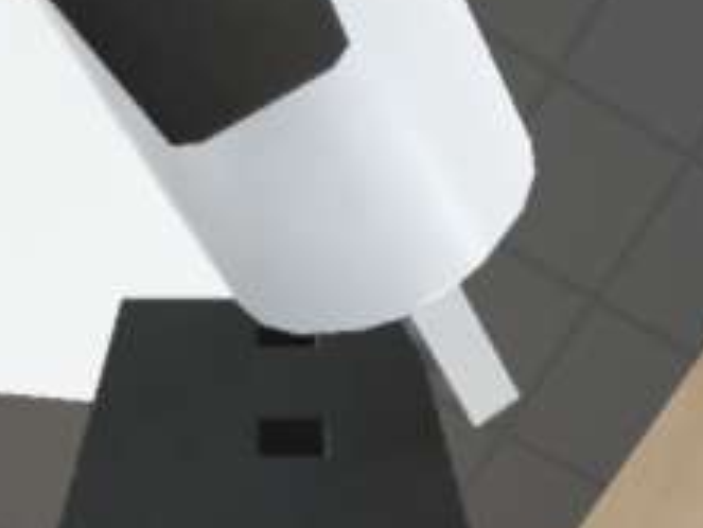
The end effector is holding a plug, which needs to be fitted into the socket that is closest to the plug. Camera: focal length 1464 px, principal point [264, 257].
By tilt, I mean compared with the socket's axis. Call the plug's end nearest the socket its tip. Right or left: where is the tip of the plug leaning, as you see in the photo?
right

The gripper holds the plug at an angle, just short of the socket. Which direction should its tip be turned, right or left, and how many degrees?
Left, 25 degrees

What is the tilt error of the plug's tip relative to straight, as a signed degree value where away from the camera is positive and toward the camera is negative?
+22°

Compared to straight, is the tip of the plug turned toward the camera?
No

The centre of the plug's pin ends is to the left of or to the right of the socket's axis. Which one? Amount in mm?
right, 10.7 mm

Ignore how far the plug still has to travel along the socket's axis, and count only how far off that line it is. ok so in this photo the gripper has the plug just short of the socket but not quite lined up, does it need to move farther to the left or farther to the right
farther to the left

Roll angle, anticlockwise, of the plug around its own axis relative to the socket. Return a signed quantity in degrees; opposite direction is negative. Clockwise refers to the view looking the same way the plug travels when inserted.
18

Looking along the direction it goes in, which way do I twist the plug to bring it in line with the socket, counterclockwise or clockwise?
Twist it 18° clockwise.
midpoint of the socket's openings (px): [289, 377]
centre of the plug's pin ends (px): [418, 324]
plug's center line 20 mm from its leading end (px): [314, 145]
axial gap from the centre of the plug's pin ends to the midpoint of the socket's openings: 4.9 mm
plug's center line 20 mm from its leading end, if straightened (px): [427, 85]
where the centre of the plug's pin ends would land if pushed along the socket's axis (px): [416, 379]
